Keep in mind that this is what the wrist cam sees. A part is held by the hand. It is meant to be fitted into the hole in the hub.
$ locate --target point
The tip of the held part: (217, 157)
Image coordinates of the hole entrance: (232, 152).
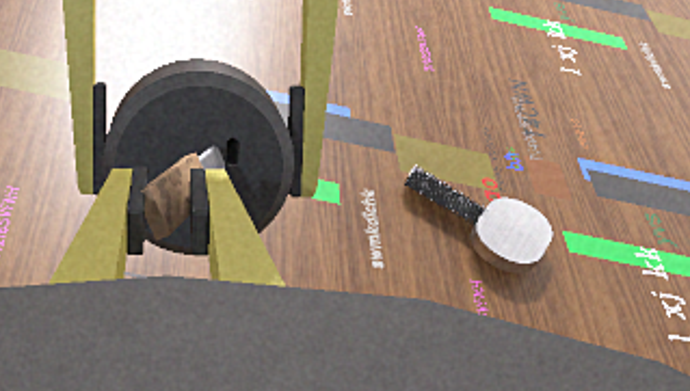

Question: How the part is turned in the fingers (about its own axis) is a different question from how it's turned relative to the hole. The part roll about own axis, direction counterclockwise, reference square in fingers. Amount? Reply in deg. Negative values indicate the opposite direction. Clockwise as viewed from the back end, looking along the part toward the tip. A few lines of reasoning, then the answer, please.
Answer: Across its tip, its midline runs from (212, 145) to (222, 169)
Square in the fingers, that would run from (218, 145) to (217, 170)
So it's rolled about 26° counterclockwise
Final answer: 26

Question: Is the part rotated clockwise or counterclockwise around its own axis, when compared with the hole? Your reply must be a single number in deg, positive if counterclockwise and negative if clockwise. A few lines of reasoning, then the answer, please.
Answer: Across its tip, its midline runs from (212, 145) to (222, 169)
Matched to the hole, that would run from (218, 145) to (217, 170)
So it's rolled about 26° counterclockwise
Final answer: 26

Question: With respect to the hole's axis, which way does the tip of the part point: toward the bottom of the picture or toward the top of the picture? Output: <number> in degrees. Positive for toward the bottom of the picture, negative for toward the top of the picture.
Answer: 3

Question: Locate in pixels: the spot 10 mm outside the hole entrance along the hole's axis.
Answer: (236, 167)

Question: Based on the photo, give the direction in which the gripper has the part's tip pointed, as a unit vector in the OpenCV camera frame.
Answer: [0.25, -0.21, 0.94]

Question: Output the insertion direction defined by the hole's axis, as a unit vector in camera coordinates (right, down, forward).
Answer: [-0.02, -0.28, 0.96]

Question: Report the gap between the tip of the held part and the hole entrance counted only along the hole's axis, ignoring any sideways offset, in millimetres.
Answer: 4.2

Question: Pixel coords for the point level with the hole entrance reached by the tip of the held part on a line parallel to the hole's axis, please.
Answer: (216, 151)

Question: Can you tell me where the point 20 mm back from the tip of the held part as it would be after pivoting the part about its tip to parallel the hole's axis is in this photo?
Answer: (223, 191)
